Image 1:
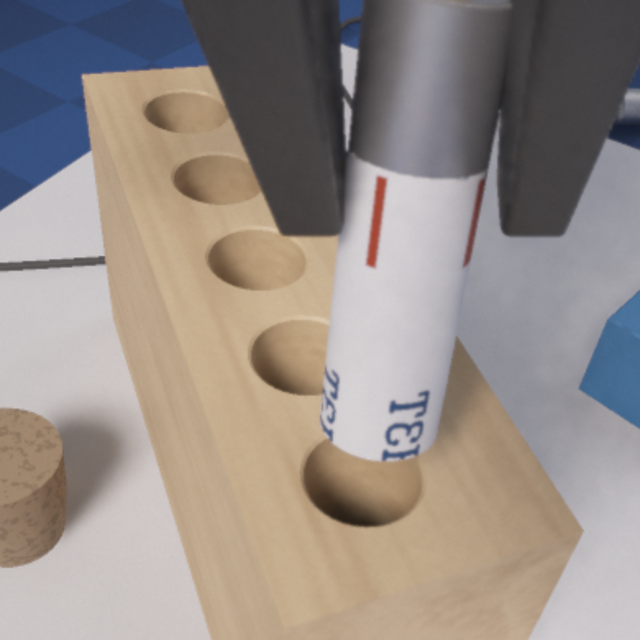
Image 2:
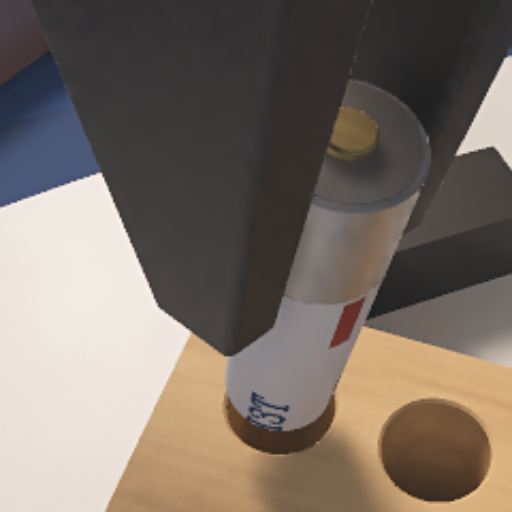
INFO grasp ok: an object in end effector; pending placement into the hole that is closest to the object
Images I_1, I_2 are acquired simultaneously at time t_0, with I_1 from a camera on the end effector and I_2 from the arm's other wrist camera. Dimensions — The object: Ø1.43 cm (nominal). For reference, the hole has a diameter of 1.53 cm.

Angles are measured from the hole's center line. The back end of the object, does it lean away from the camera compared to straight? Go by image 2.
No
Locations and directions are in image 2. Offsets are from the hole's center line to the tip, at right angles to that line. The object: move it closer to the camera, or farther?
Farther
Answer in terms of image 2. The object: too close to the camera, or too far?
Too close
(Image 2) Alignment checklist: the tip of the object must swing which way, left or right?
right
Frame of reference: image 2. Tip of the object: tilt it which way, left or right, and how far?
8° to the right
